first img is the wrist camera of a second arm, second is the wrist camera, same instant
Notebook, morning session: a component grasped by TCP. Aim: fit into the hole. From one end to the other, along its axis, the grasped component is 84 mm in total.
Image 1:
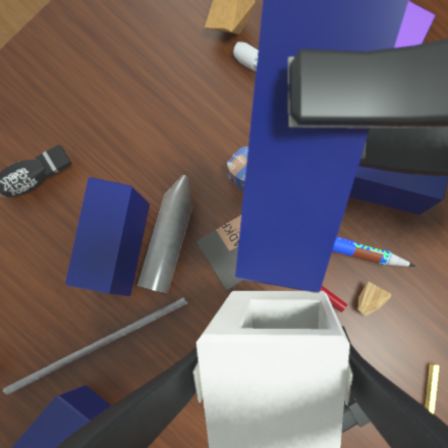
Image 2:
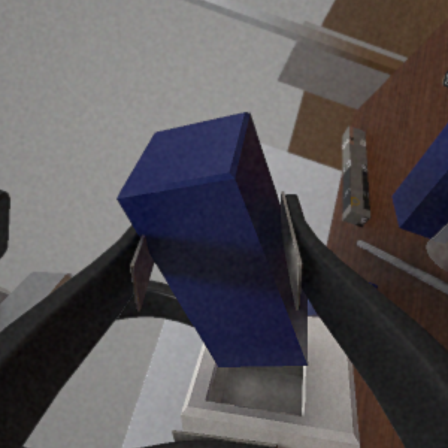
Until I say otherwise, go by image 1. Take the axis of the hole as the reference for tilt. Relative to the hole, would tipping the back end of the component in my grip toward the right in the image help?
No
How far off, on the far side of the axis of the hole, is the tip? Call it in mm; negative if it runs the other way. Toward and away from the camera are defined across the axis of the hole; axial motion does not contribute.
3
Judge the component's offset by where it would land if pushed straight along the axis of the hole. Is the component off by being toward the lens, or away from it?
Away from the lens, 3 mm.
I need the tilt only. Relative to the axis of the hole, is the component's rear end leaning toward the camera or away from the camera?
Toward
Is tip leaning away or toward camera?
away
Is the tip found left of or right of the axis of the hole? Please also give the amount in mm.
Left, 2 mm
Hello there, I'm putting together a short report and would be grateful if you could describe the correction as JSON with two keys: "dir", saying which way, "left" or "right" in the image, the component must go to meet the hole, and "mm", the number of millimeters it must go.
{"dir": "right", "mm": 2}
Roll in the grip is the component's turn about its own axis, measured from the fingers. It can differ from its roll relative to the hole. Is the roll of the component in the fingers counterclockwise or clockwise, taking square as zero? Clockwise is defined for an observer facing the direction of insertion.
Clockwise
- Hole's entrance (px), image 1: (284, 312)
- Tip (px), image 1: (279, 269)
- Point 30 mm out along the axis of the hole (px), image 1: (284, 244)
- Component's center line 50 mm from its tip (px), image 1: (305, 134)
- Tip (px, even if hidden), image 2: (266, 326)
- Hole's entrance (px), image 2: (259, 366)
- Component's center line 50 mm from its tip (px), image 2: (225, 235)
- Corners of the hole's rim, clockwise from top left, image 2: (226, 328), (304, 337), (301, 414), (208, 399)
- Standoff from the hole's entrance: 19 mm
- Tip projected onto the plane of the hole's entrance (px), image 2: (266, 361)
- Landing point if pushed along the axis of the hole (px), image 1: (279, 310)
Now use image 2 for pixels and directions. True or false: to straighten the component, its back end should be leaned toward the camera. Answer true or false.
false
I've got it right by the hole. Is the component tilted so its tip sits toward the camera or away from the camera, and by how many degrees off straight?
Tip away from the camera, 9°
